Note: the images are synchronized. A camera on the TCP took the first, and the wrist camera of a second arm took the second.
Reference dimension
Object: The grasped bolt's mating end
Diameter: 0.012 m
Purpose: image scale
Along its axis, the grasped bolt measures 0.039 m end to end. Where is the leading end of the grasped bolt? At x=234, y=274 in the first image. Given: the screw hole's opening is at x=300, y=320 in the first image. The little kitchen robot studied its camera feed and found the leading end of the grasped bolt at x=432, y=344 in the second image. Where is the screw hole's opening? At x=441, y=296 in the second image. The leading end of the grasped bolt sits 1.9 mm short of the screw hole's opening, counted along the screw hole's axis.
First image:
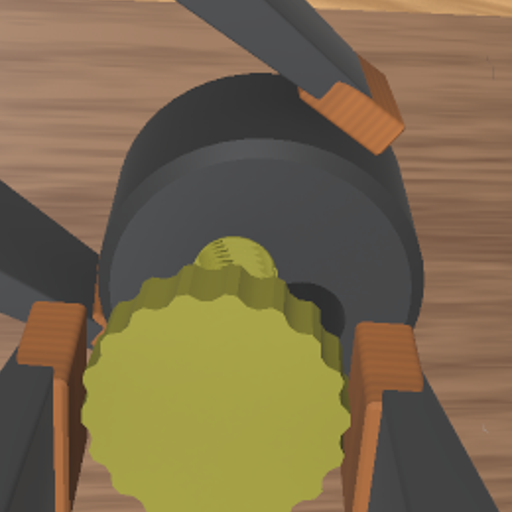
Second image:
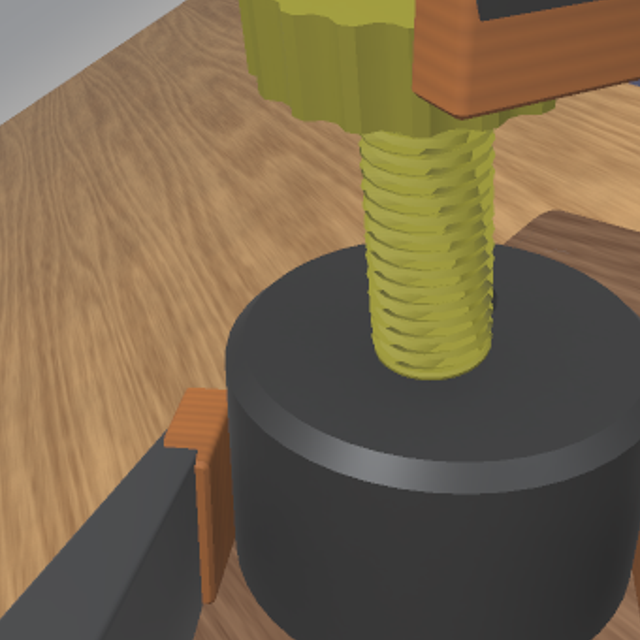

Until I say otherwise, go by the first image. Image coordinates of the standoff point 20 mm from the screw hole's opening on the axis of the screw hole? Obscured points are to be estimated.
x=305, y=404
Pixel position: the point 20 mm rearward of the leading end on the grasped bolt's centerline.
x=224, y=338
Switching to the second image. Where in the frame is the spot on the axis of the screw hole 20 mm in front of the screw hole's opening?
x=451, y=124
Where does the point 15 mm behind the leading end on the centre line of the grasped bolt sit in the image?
x=428, y=216
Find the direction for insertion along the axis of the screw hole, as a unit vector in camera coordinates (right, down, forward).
[-0.02, 0.85, 0.53]
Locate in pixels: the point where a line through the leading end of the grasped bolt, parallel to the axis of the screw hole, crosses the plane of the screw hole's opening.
x=431, y=360
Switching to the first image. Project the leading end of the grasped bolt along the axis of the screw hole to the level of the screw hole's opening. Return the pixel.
x=234, y=267
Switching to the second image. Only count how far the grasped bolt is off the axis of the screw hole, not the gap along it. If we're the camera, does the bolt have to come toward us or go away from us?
away from us
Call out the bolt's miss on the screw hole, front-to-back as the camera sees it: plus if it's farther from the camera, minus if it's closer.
-12.5 mm
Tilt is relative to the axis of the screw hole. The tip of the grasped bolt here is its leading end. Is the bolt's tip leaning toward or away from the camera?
It's leaning away from the camera.
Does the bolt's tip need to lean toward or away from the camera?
It needs to lean toward the camera.
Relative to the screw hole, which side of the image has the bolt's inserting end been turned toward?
Right
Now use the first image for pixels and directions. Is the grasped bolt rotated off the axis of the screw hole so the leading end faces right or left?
right
